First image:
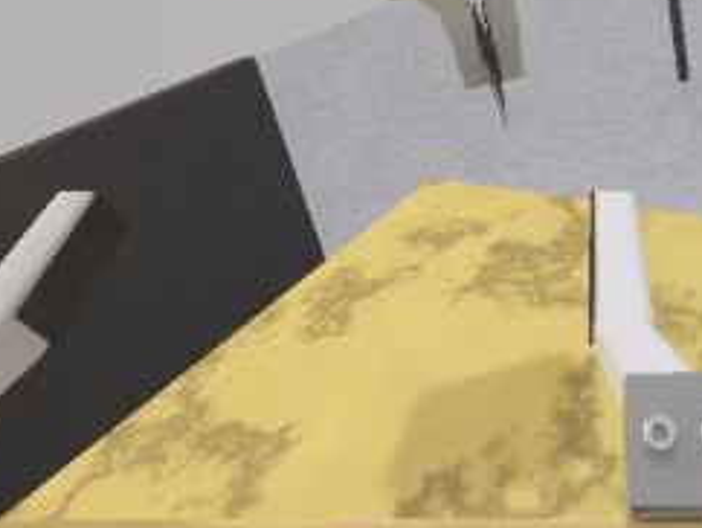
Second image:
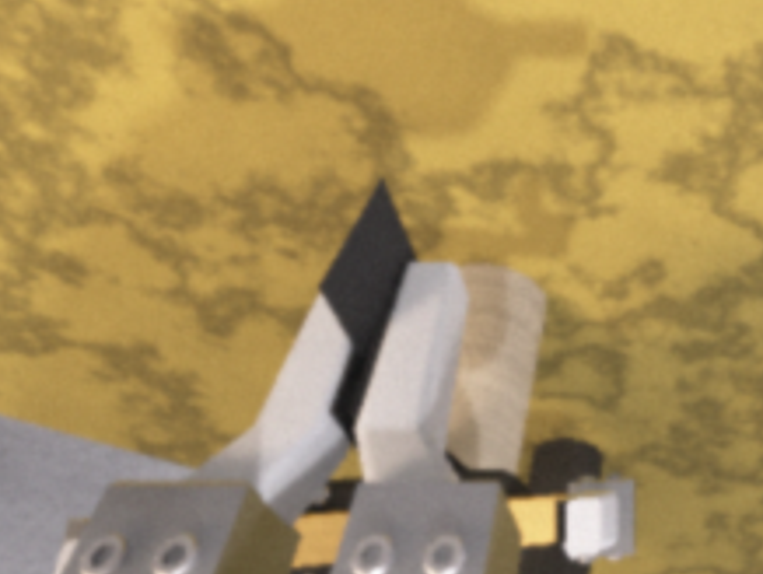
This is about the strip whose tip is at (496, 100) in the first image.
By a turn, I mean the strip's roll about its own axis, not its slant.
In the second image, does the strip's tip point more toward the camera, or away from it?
away
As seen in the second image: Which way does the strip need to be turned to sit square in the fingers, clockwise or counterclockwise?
counterclockwise
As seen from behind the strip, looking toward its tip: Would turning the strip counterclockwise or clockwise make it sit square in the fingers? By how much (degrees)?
counterclockwise, 8°
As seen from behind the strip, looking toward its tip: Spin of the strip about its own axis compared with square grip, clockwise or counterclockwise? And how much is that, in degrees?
clockwise, 8°
